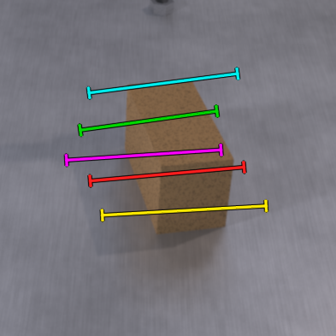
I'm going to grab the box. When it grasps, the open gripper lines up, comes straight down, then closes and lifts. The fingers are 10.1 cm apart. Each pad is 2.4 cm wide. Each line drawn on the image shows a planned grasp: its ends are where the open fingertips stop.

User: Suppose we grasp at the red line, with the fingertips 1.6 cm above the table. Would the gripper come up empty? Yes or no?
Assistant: No
